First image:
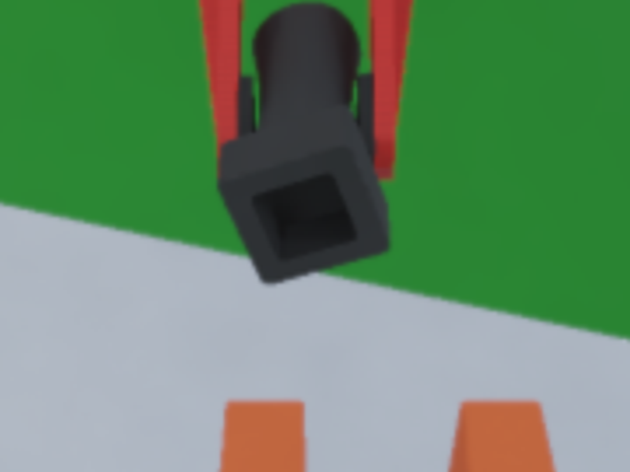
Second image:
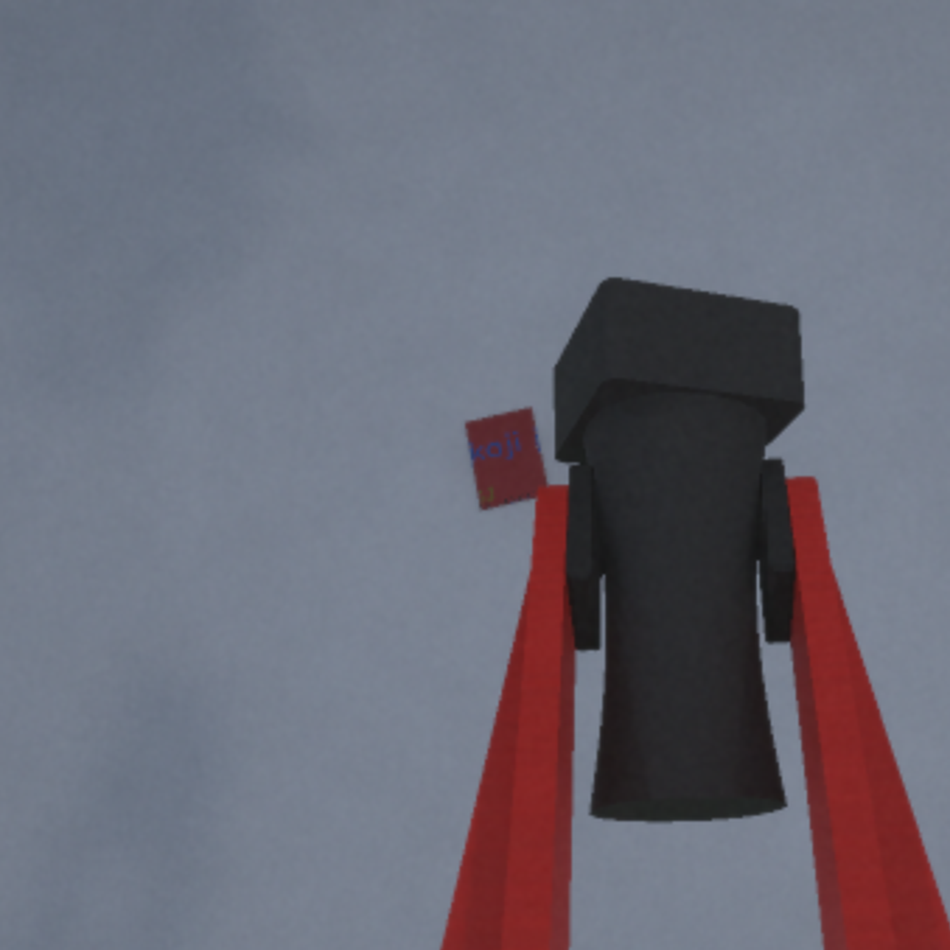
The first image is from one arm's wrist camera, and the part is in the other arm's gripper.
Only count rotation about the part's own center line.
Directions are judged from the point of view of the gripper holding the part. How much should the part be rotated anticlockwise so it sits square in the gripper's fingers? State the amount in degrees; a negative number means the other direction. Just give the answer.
20

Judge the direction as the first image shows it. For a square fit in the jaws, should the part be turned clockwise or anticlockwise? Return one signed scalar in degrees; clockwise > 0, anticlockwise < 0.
20

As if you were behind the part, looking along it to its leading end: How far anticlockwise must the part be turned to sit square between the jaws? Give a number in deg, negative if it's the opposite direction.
20

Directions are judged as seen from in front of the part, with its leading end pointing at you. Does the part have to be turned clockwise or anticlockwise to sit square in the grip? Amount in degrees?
20 degrees clockwise
